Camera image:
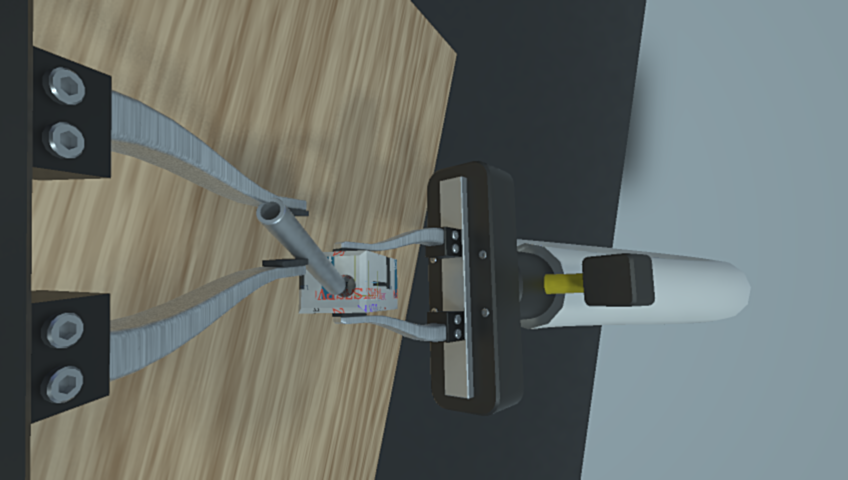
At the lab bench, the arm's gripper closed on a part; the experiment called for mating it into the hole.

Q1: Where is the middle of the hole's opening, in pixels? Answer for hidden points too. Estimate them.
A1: (344, 285)

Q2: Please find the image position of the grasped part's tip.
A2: (335, 285)

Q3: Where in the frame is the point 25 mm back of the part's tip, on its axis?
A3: (317, 264)

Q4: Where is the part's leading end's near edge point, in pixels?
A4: (345, 286)

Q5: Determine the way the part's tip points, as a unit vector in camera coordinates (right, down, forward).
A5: [0.08, 0.39, 0.92]

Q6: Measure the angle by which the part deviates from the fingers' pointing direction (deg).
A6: 25

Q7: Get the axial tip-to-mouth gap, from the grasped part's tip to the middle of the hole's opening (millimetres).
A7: 6.8

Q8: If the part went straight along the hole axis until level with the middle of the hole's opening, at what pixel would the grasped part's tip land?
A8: (342, 285)

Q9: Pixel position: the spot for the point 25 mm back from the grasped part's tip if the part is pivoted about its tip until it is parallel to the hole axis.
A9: (308, 283)

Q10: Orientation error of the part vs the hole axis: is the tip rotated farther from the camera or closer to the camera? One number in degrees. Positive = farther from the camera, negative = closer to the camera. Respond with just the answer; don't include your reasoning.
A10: 6

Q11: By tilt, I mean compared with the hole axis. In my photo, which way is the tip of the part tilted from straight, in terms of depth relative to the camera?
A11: Away from the camera

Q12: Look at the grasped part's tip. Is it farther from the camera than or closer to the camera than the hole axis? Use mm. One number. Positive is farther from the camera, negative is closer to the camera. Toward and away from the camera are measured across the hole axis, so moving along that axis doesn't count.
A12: 1.4

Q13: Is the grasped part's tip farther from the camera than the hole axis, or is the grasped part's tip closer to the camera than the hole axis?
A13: Farther

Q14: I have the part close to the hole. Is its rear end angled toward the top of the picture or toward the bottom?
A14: Top
